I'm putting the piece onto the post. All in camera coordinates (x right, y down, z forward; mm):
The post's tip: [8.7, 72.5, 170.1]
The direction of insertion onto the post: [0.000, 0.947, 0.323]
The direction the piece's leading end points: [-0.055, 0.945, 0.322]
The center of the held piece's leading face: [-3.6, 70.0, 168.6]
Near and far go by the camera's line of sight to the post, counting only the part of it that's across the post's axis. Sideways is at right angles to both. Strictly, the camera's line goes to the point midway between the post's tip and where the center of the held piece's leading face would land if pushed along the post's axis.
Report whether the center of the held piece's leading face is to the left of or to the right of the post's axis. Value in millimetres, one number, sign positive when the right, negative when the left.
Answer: -12

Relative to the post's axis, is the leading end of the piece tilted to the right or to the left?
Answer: left

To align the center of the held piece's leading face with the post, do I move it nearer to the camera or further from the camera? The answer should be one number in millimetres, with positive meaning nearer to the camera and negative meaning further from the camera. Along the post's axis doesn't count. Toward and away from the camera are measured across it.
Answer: -1
